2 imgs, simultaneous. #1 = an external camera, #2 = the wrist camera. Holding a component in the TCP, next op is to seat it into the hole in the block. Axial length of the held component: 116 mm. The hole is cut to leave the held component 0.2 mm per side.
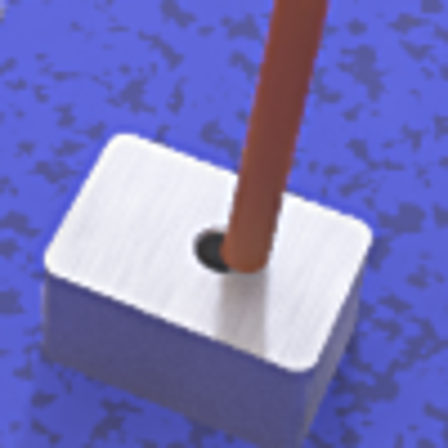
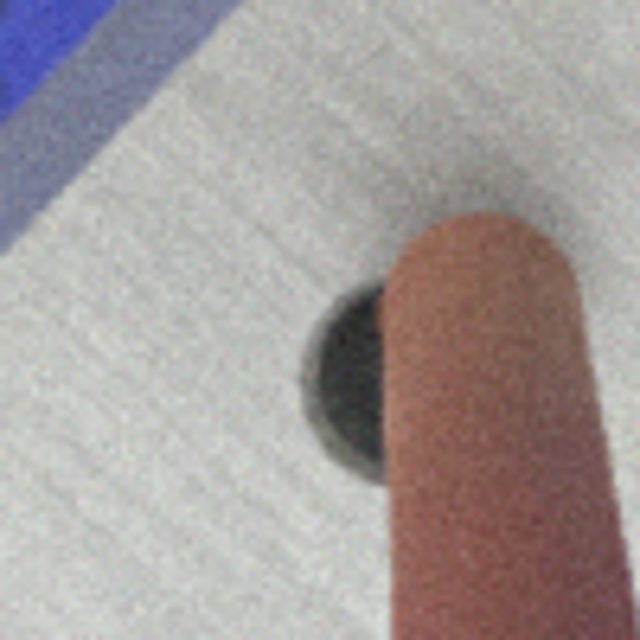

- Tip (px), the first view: (246, 253)
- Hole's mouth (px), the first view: (221, 249)
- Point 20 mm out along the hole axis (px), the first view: (229, 180)
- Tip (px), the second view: (481, 309)
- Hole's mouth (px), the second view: (418, 381)
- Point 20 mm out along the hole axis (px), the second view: (426, 543)
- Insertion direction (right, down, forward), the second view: [-0.07, -0.37, 0.93]
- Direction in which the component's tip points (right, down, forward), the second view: [-0.07, -0.31, 0.95]
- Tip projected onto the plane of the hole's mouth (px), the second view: (481, 303)
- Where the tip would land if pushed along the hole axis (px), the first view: (245, 257)
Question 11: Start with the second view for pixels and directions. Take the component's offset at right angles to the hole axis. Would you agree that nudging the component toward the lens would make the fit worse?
Yes
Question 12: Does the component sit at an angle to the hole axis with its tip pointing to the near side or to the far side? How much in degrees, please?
Far side, 3 deg
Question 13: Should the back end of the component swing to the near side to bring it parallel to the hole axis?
No
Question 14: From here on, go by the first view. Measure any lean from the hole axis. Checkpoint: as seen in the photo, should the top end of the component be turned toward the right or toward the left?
left
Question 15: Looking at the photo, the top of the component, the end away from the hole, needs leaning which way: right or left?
left
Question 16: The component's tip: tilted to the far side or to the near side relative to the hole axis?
Near side
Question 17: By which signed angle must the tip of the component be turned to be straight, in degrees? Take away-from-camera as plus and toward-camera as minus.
+2°
